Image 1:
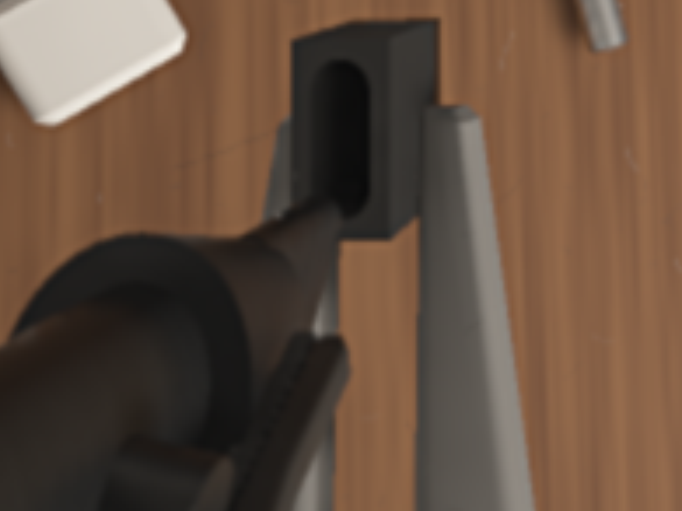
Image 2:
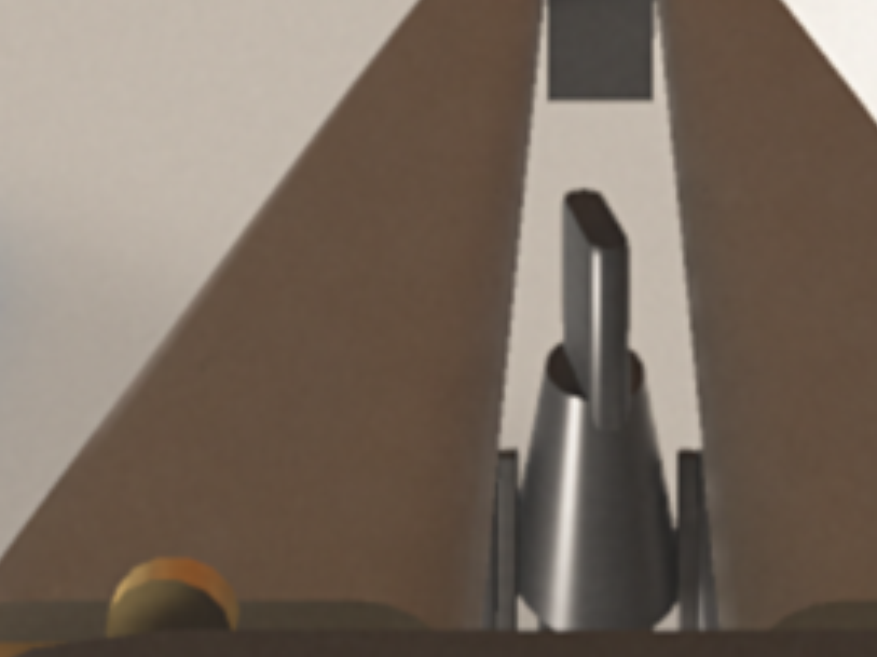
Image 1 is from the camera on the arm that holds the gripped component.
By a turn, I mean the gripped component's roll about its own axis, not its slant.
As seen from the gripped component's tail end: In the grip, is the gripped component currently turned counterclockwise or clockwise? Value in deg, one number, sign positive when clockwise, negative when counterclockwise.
14
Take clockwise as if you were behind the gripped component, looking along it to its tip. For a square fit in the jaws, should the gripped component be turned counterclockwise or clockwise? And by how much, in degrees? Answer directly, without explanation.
counterclockwise, 14 degrees
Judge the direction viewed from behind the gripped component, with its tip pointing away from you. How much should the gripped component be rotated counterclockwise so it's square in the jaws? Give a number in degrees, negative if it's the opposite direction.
14
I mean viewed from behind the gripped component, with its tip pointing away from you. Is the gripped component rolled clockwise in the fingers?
yes
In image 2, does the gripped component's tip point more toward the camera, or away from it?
toward
